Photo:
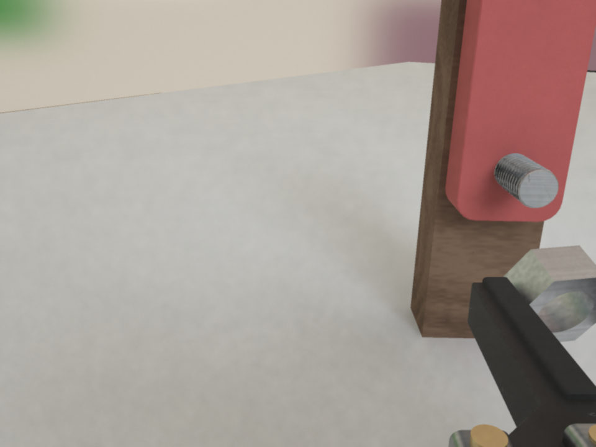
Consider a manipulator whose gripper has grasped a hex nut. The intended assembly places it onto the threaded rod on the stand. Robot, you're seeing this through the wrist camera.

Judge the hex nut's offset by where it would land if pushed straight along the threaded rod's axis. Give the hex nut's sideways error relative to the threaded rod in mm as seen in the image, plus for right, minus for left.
-15 mm

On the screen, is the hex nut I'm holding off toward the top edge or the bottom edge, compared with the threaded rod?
bottom

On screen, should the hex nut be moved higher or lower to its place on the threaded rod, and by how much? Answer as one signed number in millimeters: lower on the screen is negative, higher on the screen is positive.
+9 mm

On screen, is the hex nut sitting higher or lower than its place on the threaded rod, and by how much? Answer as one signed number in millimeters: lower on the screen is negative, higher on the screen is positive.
-9 mm

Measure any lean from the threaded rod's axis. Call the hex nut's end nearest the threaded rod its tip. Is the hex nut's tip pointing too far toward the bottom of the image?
No

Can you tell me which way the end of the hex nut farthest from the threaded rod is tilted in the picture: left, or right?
Right
